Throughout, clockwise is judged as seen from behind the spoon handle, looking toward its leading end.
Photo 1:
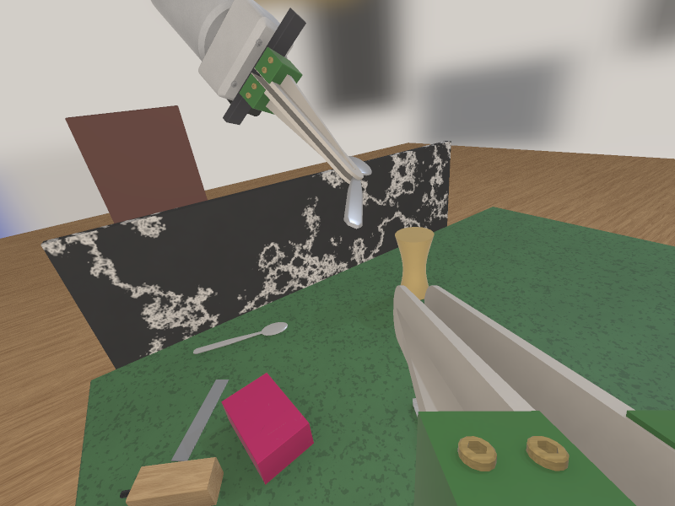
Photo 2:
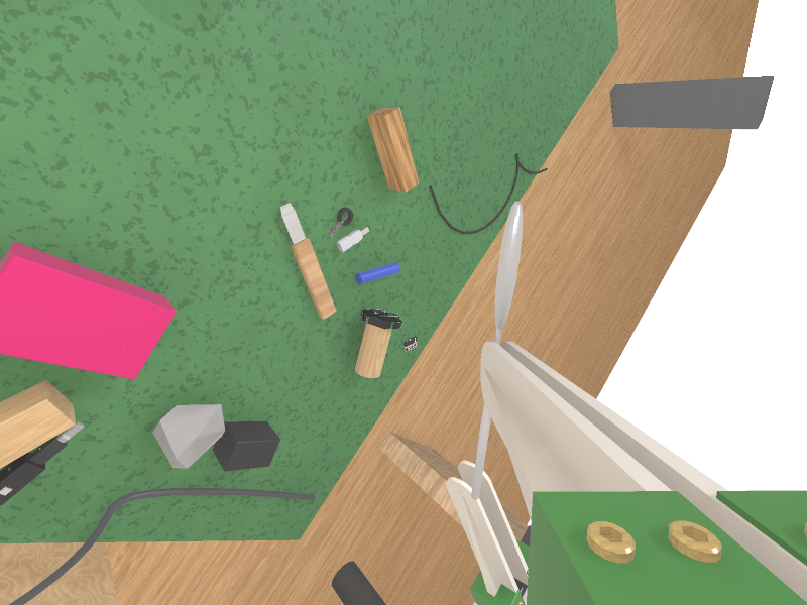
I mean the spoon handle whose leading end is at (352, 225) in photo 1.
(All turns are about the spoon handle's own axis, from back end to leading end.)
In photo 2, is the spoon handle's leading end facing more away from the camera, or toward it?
Away
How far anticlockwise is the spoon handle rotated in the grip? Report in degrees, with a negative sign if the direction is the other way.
-18
